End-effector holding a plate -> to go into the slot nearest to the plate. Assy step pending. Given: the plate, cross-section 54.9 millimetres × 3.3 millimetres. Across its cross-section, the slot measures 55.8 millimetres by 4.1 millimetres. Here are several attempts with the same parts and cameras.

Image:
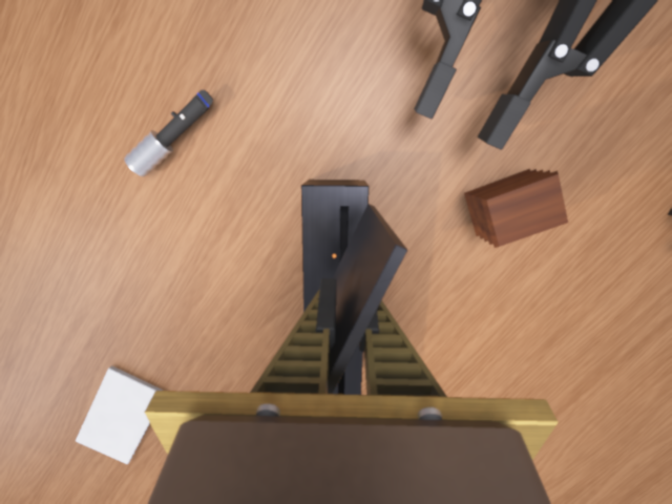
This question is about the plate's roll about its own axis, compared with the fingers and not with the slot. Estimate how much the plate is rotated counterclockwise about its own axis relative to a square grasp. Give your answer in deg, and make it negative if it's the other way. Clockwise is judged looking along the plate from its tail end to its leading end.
-24
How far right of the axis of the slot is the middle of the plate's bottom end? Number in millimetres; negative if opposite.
1.8
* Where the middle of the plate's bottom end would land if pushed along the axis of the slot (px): (346, 243)

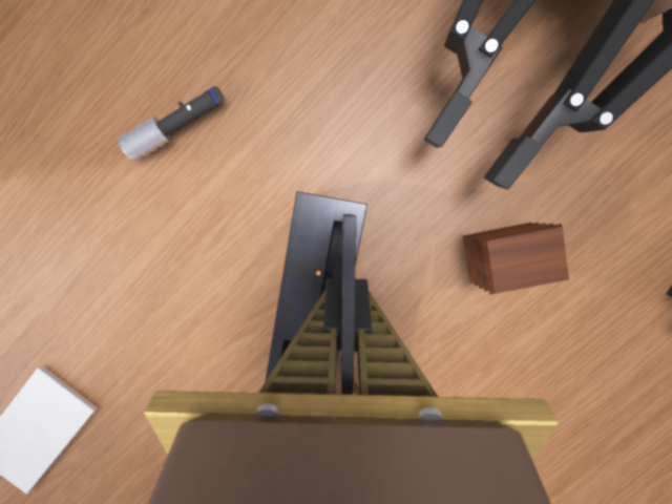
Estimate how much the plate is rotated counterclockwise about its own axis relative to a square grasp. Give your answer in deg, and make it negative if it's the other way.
0
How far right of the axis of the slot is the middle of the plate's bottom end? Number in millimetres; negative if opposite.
9.0
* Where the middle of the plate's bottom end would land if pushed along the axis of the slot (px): (345, 267)

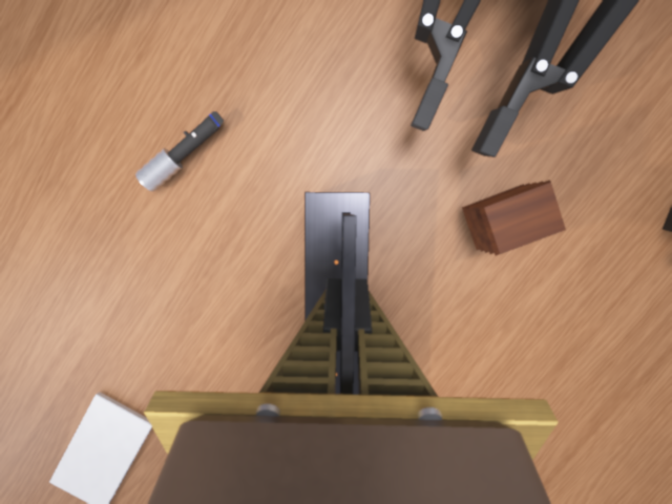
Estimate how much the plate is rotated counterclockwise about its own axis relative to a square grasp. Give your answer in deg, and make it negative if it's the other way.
0
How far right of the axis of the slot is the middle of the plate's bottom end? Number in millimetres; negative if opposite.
0.0
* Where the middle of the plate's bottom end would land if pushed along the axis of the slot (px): (345, 262)
